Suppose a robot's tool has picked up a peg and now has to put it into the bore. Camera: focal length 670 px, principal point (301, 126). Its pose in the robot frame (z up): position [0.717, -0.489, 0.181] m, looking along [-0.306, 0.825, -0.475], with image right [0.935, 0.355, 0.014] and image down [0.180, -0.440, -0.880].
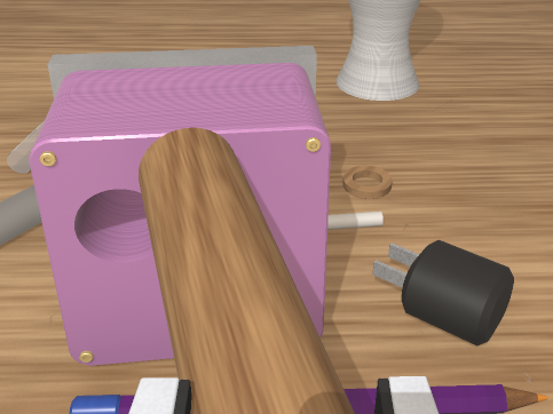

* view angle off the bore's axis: 37 degrees
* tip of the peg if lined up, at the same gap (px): (118, 243)
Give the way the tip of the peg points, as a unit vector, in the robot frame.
[-0.62, 0.78, -0.01]
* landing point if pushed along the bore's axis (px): (187, 153)
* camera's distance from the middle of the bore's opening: 20.8 cm
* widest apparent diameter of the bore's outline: 93 px
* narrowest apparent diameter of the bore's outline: 73 px
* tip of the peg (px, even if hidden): (187, 167)
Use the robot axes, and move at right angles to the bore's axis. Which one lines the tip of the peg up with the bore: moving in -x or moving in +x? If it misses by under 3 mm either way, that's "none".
-x
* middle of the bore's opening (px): (121, 226)
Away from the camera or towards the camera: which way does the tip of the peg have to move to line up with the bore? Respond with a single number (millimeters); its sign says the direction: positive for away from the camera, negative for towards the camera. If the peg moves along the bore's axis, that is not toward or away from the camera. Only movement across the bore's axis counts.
28
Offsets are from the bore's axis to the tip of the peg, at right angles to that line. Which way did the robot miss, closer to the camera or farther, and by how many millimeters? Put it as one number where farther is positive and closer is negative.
-28 mm
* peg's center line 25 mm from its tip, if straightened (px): (185, 222)
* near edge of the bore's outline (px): (124, 189)
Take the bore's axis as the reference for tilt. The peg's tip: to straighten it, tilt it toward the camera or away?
Toward, by 2°.
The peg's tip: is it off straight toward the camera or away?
Away, by 2°.
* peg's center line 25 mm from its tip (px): (204, 219)
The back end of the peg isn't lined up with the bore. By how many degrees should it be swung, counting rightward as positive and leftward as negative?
-10°
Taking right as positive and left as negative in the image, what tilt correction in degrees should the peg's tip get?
10°
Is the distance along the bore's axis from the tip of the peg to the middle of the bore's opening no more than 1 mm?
no
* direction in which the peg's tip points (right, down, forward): [-0.31, -0.45, 0.84]
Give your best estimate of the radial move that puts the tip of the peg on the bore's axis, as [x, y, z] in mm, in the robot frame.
[-18.6, -10.0, -24.2]
